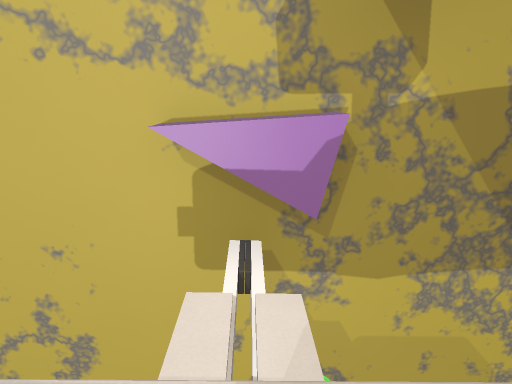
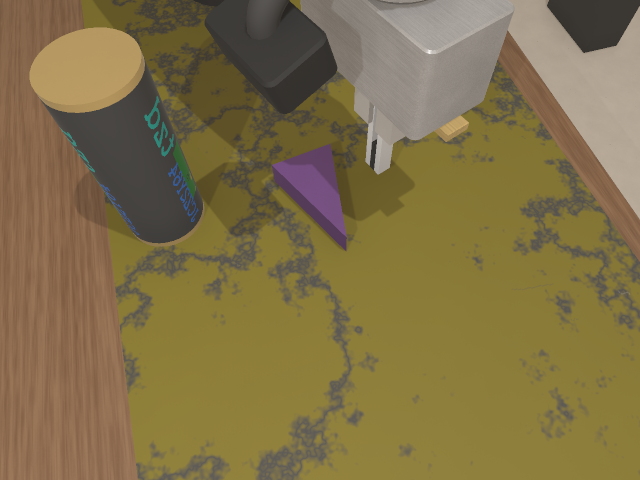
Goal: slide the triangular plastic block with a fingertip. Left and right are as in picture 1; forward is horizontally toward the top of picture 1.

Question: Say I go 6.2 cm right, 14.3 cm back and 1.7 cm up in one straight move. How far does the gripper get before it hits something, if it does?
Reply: All the way
